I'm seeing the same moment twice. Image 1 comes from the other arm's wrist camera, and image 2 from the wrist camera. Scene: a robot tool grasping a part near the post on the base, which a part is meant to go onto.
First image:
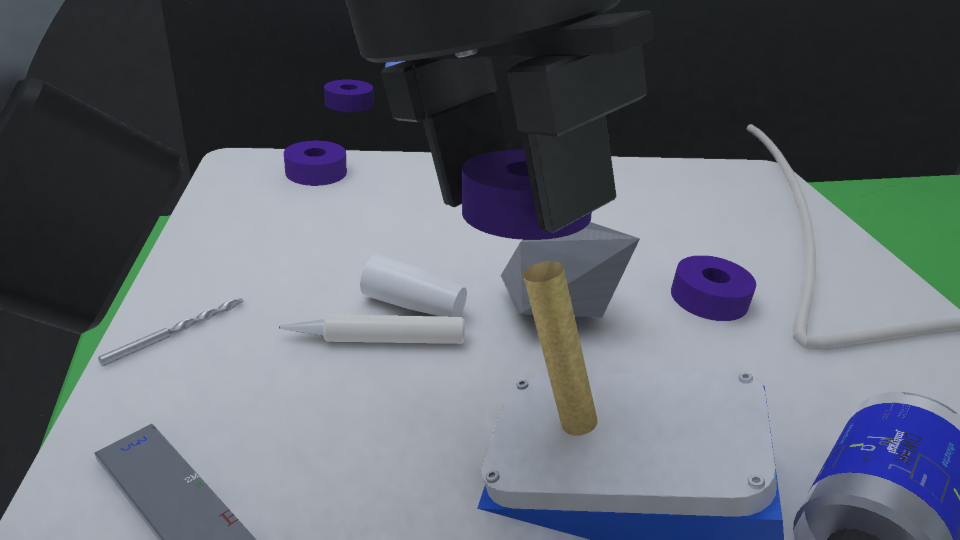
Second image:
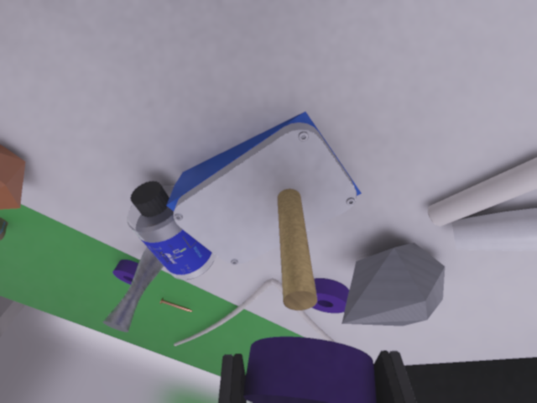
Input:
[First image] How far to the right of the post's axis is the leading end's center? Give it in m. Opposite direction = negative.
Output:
-0.0009
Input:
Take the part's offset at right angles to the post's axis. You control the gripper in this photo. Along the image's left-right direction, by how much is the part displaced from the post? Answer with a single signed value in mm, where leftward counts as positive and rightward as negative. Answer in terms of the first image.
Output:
+0.9 mm
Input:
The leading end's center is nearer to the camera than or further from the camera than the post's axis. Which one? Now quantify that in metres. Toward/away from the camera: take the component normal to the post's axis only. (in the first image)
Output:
0.0008 m further
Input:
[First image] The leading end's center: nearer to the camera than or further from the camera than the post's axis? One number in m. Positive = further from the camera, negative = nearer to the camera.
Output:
0.0008
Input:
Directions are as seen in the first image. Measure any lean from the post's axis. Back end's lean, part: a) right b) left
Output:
a
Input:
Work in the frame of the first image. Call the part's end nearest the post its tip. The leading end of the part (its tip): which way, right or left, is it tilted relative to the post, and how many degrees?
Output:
Left, 15°
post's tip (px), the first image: (543, 271)
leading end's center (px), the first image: (526, 214)
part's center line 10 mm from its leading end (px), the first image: (527, 181)
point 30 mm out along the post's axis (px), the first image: (521, 179)
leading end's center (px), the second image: (309, 354)
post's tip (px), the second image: (300, 301)
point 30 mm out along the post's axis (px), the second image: (310, 394)
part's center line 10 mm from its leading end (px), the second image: (308, 392)
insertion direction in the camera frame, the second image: [-0.02, -0.62, 0.78]
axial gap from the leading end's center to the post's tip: 0.0191 m
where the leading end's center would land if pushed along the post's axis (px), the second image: (303, 300)
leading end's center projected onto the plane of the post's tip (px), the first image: (540, 270)
